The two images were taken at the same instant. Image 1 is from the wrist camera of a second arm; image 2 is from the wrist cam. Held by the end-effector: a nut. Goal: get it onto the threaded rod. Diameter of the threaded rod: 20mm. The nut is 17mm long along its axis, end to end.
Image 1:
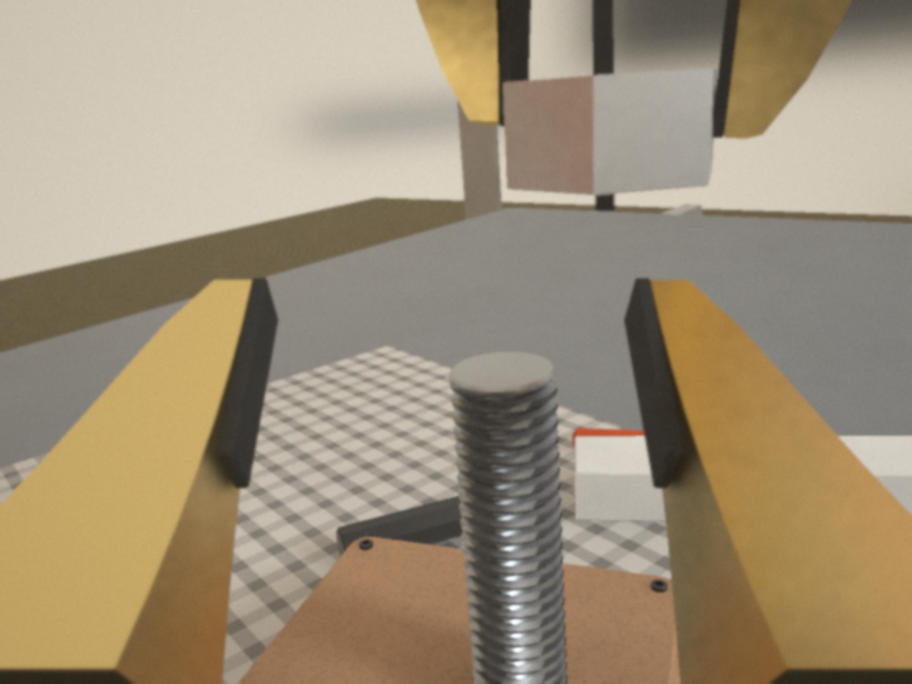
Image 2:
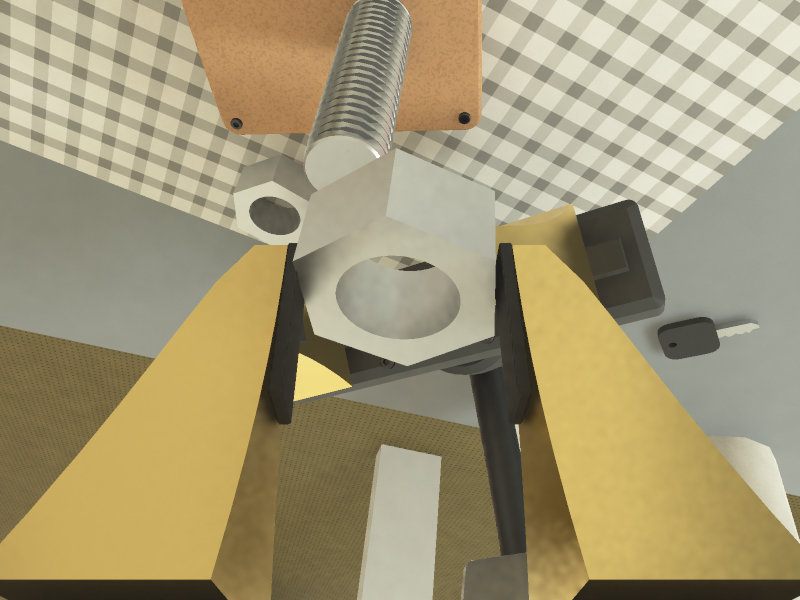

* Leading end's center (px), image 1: [611, 181]
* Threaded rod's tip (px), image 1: [502, 368]
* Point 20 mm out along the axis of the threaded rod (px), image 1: [495, 259]
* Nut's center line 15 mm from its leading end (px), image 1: [612, 89]
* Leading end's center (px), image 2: [406, 231]
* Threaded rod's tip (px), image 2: [344, 171]
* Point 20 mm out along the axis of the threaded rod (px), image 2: [329, 232]
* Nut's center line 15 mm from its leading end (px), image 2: [398, 291]
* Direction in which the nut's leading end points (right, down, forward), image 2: [0.09, -0.75, 0.66]
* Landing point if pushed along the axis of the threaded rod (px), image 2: [419, 130]
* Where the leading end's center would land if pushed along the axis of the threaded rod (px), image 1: [613, 353]
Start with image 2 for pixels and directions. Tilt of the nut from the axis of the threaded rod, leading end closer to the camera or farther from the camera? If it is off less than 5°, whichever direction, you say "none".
none
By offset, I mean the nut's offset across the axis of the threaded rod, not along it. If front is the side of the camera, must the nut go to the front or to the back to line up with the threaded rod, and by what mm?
To the back, 15.2 mm.
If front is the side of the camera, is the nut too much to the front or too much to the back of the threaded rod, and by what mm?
Too much to the front, 15.2 mm.
